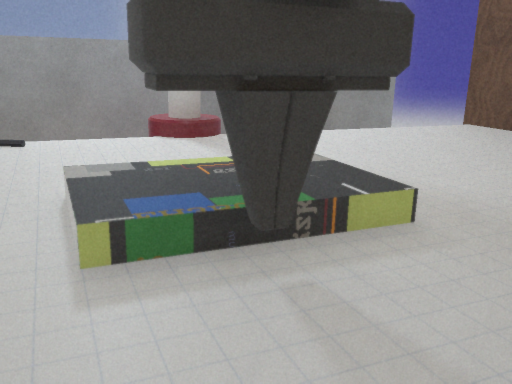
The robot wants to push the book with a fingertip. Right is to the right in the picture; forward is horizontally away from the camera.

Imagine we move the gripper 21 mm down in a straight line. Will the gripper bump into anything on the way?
Yes.
